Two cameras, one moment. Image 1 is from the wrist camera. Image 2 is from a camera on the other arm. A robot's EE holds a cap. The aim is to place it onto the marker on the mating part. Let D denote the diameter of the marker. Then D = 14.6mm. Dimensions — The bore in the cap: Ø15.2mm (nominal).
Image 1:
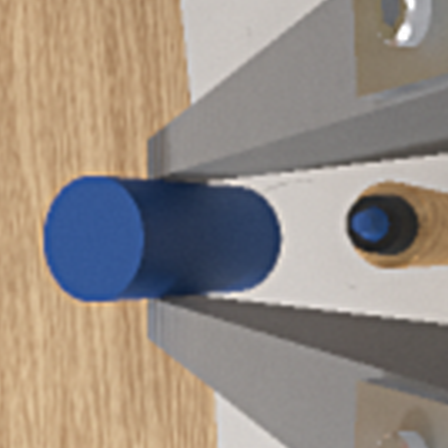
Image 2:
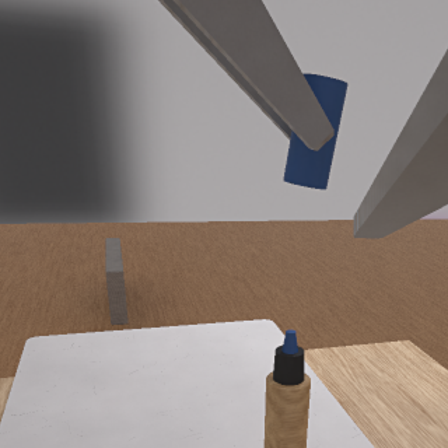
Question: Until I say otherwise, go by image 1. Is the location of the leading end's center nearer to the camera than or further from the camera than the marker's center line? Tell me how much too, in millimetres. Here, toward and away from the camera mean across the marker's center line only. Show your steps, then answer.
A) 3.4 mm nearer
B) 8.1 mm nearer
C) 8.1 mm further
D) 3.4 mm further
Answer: Image 1: leading end at (235, 238), marker at (361, 223)
Image 2: leading end at (304, 185), marker at (290, 331)
Let g be the gap along the axis, d the offset away from image 1's camera, and s the offset downward in image 1
s ≈ 3.9 mm
In image 1 it looks 20.4 mm out along the axis: 0.28 g + 0.96 d - 0.03 s = 20.4
In image 2 it looks 58.4 mm out along the axis: 0.92 g + 0.08 d + 0.37 s = 58.4
Solving: g = 61.6 mm, d = 3.4 mm
Answer: D
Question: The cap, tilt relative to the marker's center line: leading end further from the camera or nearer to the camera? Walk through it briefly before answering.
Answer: If it were straight, the cap would be seen about 23° from end-on
It's seen about 31° from end-on
Its rear end leans 31 - 23 = 8° further from the camera, so its leading end points nearer to the camera
Answer: nearer
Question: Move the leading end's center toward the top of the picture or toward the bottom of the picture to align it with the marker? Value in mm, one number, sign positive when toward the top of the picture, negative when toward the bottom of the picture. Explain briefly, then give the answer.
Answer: Leading end at (235, 238), marker at (361, 223)
Gap along the axis ≈ 61.3 mm
Pushed straight on, it lands at (345, 240)
Its miss has a component of 18.2 px toward the bottom of the picture
Scale that way ≈ 4.65 px/mm
Offset = 18.2 / 4.65 = 3.9 mm
Answer: 3.9
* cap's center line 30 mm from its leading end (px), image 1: (127, 238)
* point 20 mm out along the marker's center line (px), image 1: (333, 221)
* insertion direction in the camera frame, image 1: [0.56, 0.01, 0.83]
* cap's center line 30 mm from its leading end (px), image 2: (320, 103)
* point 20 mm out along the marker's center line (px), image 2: (293, 287)
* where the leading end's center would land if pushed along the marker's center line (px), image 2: (296, 327)
